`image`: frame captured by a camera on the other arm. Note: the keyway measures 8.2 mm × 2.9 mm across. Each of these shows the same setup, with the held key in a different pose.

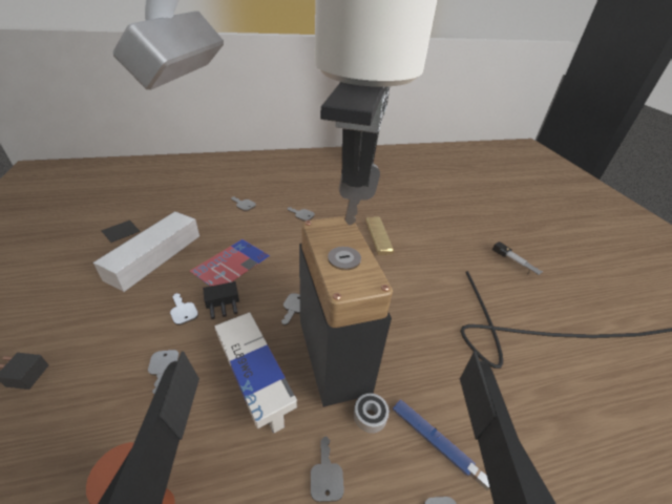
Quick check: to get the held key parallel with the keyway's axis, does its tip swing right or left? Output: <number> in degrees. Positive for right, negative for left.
6
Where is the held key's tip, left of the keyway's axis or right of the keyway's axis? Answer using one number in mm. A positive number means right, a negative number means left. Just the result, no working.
1
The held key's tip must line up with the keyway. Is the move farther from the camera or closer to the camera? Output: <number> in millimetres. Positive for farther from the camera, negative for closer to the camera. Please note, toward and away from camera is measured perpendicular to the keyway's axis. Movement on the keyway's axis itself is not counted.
-3
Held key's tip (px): (349, 223)
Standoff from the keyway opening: 28 mm

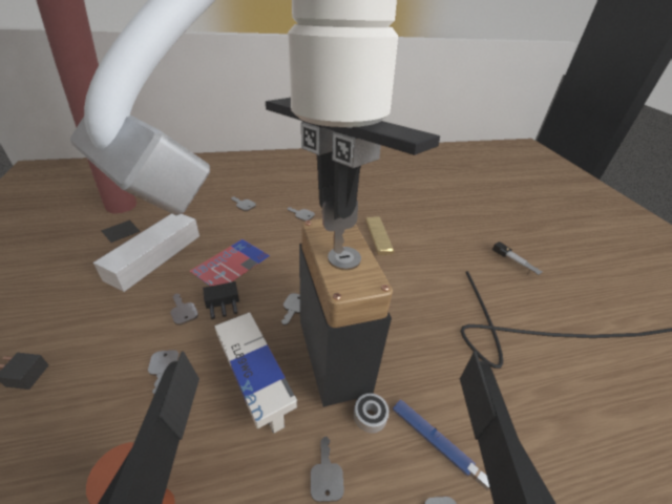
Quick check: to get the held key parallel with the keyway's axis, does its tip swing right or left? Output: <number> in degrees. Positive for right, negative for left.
-2
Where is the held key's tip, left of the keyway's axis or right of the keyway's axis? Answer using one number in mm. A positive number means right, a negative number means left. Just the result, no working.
-5
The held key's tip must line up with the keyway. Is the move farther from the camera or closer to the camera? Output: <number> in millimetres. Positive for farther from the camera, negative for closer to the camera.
1
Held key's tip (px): (338, 253)
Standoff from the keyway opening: 4 mm

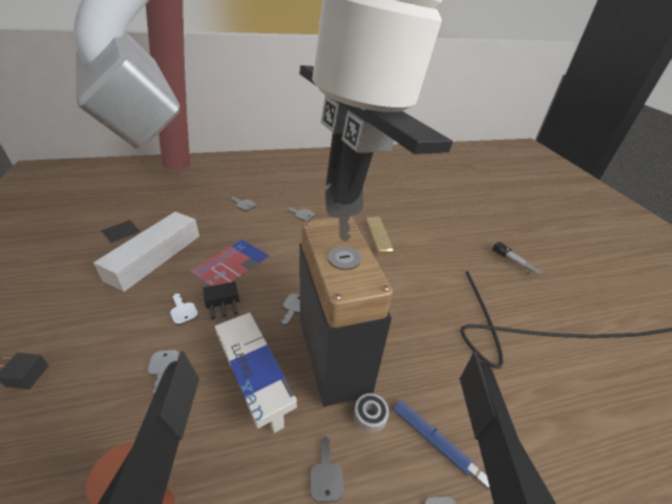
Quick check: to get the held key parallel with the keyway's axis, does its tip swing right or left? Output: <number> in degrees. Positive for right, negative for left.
-6
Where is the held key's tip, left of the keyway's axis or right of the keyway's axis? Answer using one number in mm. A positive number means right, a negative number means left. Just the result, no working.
-1
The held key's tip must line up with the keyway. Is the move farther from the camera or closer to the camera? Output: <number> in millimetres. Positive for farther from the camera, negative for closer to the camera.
4
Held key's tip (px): (345, 240)
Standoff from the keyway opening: 19 mm
